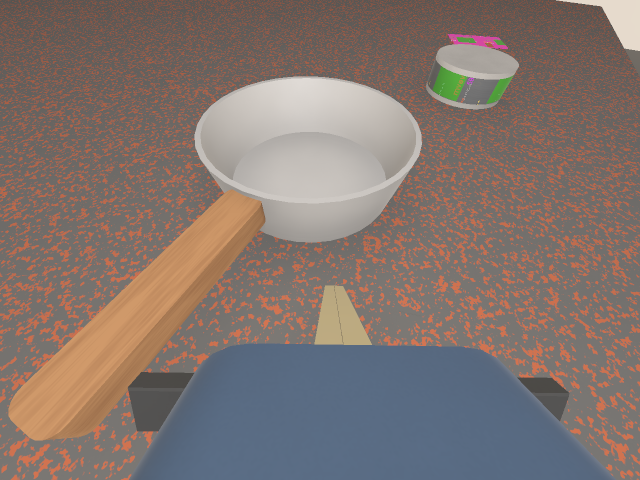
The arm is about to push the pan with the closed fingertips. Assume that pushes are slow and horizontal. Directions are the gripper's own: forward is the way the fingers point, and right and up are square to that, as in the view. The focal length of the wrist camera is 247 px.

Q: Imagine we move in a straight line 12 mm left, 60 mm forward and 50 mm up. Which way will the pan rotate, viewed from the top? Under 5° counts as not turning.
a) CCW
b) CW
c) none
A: c

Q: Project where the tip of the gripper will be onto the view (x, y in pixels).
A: (313, 189)

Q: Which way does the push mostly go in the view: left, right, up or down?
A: up

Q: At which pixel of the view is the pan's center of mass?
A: (305, 166)

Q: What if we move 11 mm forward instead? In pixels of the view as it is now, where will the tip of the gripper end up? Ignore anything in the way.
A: (332, 282)

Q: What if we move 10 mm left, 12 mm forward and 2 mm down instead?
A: (315, 285)
